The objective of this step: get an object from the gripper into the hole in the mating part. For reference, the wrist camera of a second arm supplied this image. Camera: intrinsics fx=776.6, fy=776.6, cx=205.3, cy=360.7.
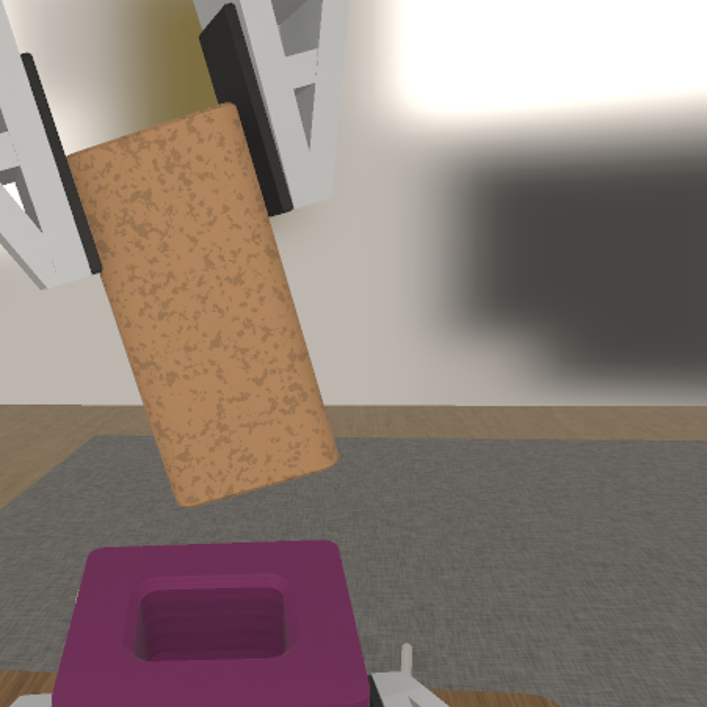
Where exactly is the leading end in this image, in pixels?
(257, 471)

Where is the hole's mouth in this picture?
(211, 614)

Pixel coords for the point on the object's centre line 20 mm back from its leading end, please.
(204, 302)

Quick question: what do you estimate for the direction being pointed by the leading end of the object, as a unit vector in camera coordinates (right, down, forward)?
[0.30, 0.94, 0.16]

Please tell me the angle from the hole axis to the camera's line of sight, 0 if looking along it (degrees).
49

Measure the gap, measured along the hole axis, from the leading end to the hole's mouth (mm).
21.1

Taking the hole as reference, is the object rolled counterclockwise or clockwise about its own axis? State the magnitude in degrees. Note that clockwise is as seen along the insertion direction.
1 degree counterclockwise

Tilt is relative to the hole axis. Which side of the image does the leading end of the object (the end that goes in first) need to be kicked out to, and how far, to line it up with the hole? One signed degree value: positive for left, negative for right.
14°

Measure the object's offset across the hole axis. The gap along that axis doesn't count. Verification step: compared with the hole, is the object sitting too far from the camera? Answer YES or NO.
NO

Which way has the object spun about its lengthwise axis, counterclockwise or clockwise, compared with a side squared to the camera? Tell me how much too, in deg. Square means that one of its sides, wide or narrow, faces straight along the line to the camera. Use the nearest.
5 degrees clockwise

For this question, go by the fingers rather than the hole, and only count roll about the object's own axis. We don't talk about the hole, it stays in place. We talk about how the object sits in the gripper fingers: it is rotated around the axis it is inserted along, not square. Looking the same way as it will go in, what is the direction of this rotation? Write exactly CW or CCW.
CW

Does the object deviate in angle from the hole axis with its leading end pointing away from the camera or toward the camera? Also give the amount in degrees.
13 degrees toward
